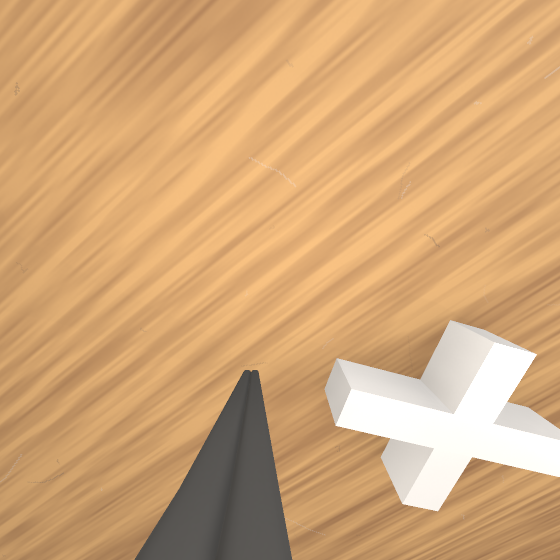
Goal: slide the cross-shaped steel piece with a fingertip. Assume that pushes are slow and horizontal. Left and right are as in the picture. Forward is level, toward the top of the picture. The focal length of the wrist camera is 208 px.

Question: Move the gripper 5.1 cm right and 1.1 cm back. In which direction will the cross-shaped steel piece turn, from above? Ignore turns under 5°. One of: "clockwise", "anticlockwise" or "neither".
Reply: neither

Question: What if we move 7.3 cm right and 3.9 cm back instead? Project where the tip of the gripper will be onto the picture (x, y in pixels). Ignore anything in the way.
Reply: [414, 453]

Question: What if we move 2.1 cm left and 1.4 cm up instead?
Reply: [186, 411]

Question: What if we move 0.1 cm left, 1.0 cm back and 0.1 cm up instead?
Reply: [250, 404]

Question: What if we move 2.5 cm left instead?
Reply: [189, 383]

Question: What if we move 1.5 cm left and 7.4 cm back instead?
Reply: [224, 513]
